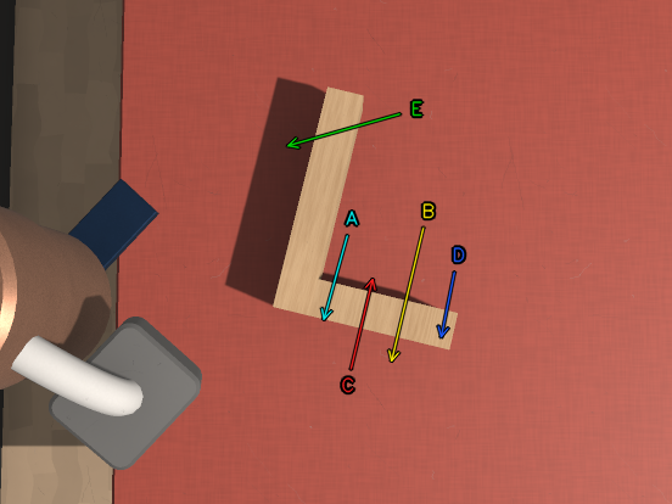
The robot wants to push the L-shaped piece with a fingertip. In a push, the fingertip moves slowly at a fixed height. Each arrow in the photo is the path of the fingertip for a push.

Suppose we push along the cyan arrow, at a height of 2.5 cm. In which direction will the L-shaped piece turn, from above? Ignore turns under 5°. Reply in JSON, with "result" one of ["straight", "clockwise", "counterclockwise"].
{"result": "straight"}

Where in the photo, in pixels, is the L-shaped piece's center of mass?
(343, 246)

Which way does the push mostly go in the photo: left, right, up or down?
down

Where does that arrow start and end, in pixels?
From (347, 235) to (324, 319)
